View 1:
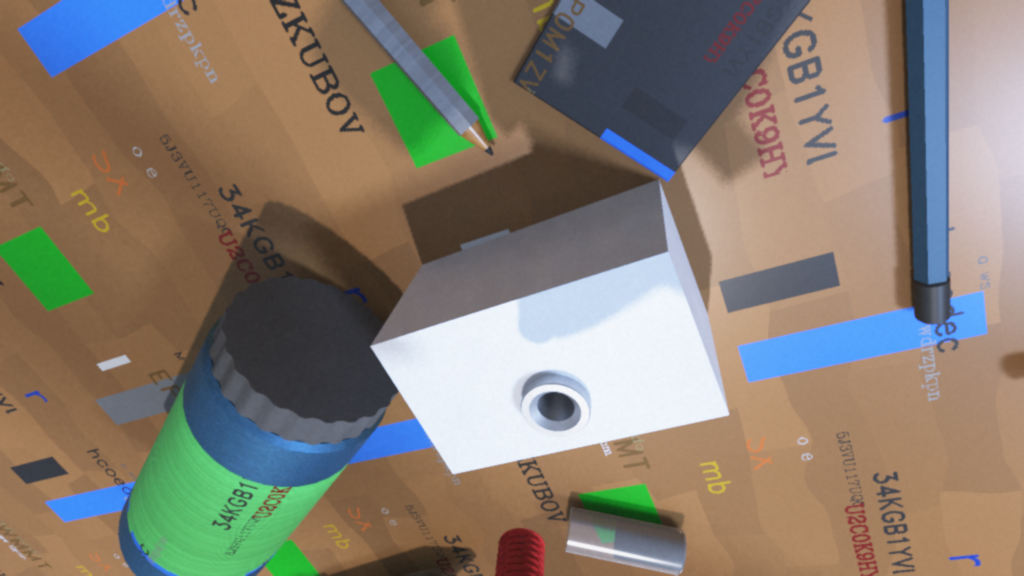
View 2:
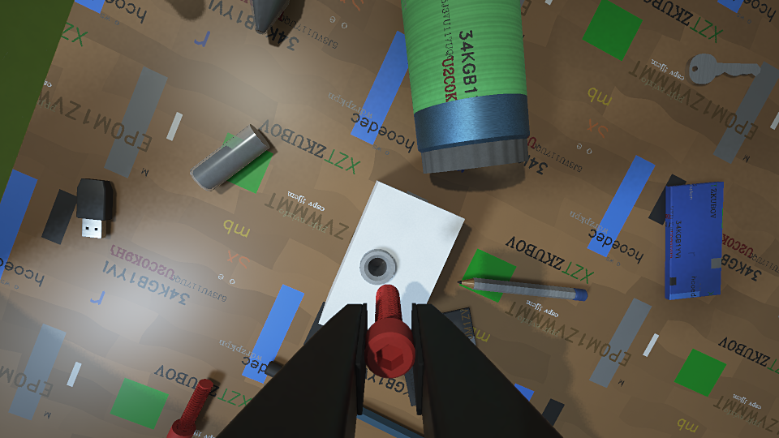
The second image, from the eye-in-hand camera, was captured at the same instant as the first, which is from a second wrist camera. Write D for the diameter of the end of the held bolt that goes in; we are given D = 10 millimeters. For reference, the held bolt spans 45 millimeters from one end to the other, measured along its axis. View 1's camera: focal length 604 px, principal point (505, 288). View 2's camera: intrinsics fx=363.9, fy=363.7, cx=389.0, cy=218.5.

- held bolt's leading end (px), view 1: (521, 543)
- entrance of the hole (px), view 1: (555, 411)
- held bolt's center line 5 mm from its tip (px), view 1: (520, 563)
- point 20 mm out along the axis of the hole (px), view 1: (546, 465)
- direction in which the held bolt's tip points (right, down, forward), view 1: [0.09, -0.46, 0.88]
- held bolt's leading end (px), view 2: (387, 294)
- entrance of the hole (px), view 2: (377, 268)
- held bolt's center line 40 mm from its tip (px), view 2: (389, 347)
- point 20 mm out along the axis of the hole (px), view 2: (378, 278)
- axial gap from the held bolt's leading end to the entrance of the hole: 44.2 mm
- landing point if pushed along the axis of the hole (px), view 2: (383, 267)
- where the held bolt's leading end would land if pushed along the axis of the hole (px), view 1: (546, 404)
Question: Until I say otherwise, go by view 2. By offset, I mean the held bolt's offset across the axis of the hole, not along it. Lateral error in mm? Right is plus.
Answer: 3.2 mm
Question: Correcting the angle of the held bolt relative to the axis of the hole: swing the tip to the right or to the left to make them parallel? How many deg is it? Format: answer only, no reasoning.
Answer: left, 2°
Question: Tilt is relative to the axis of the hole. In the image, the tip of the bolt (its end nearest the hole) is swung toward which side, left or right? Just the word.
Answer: right
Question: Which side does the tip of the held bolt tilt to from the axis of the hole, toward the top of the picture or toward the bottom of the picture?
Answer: up
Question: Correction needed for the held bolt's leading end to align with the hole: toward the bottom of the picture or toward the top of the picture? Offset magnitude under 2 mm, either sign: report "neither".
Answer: neither
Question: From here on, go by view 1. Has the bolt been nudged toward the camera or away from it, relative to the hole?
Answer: Toward it
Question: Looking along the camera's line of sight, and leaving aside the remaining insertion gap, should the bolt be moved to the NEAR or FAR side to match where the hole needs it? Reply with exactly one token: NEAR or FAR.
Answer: FAR
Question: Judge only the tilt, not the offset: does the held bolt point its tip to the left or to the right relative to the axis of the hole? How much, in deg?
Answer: left, 5°
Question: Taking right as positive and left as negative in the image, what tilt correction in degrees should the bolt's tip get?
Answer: 5°
